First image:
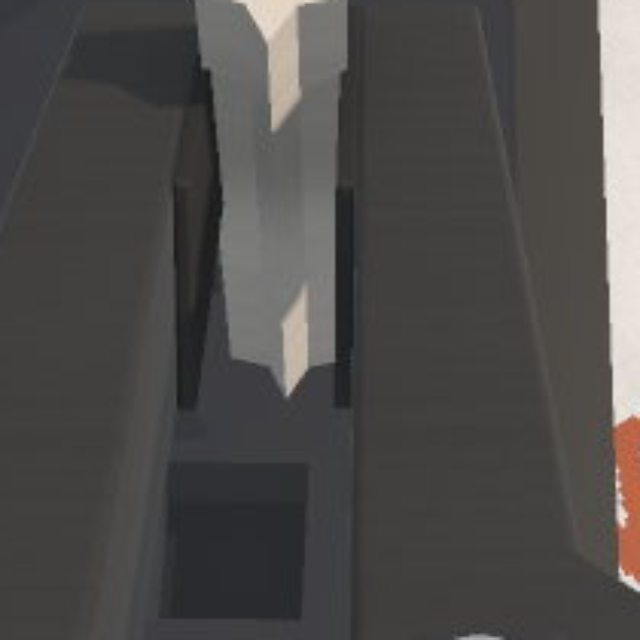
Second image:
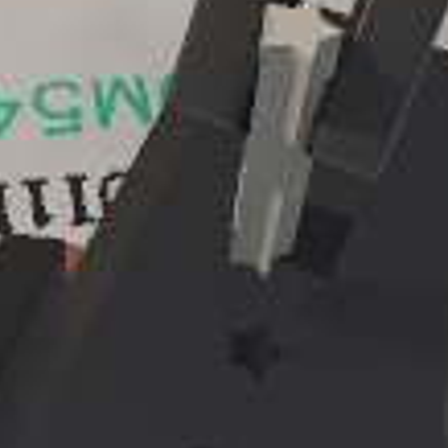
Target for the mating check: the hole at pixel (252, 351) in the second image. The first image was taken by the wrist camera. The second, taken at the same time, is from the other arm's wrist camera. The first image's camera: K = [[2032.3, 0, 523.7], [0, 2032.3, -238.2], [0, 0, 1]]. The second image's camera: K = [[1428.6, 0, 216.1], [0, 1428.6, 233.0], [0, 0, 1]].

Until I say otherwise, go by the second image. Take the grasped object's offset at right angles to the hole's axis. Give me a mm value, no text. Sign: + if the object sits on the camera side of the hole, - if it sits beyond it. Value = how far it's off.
-10.5

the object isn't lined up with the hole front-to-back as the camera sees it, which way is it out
back, away from the camera

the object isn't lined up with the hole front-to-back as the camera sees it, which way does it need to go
forward, toward the camera

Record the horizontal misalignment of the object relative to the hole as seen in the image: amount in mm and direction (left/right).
2.3 mm left

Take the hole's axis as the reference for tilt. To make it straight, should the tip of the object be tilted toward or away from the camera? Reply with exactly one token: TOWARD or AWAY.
TOWARD

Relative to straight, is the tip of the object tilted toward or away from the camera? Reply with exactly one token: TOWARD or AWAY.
AWAY

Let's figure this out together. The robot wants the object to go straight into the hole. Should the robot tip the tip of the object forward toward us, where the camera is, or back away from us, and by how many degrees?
Forward toward us, 5.3 degrees.
